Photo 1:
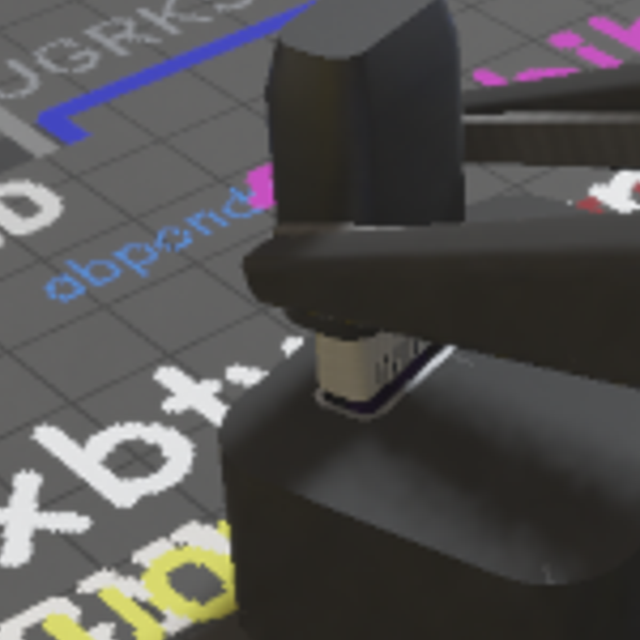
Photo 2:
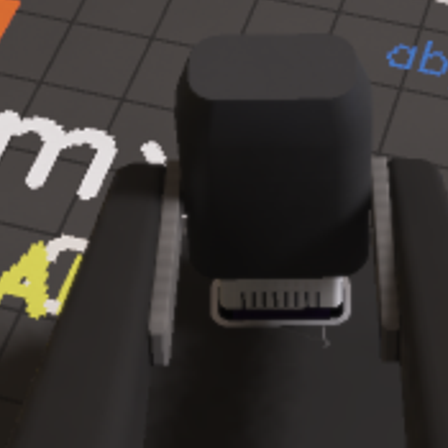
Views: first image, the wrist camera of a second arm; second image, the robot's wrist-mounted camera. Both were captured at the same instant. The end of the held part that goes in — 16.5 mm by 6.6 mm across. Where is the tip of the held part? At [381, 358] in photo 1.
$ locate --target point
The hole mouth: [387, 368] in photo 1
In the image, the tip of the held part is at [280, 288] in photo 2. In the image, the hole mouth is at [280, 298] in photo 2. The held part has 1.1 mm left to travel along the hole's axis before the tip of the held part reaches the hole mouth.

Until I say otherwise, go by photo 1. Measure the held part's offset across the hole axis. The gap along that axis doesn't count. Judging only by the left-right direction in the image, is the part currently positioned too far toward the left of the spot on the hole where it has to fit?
Yes

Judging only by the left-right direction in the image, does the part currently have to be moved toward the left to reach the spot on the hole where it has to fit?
No

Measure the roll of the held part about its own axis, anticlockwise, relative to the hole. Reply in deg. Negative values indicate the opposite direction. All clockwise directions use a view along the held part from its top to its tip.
0

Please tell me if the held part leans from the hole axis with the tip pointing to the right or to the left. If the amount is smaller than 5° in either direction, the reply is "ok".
ok

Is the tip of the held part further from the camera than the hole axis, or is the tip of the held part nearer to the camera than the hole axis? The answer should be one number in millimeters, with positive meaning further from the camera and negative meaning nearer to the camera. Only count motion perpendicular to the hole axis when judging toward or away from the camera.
0.5

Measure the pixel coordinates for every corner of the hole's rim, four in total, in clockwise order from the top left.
[316, 398], [403, 321], [455, 339], [370, 418]

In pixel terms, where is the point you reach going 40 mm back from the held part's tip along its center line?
[362, 47]

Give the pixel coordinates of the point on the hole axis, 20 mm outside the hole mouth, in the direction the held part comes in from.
[378, 219]

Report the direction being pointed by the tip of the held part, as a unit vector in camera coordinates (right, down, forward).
[0.00, 0.82, 0.57]

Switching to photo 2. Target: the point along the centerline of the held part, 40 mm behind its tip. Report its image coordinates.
[273, 90]

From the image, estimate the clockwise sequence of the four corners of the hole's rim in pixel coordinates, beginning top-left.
[218, 277], [343, 275], [344, 319], [217, 321]

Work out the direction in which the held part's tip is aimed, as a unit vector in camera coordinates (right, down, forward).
[0.01, 0.67, 0.74]

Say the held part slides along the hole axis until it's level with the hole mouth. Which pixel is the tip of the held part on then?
[281, 293]

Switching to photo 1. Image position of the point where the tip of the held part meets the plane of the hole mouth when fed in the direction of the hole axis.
[381, 366]
